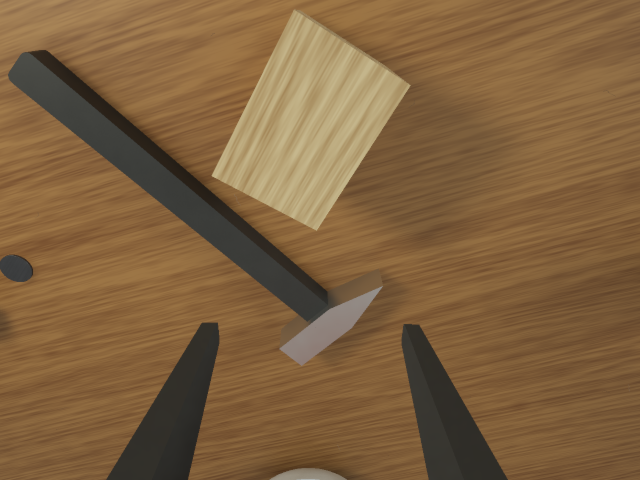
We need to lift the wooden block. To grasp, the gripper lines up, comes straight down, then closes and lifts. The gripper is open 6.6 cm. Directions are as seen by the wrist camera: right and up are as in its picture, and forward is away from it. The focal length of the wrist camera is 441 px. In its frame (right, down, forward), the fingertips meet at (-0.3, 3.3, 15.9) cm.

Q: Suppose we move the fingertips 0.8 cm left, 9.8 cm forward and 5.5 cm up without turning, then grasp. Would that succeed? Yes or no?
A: No

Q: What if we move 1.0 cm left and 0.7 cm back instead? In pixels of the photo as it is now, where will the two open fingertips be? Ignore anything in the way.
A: (183, 335) and (376, 337)
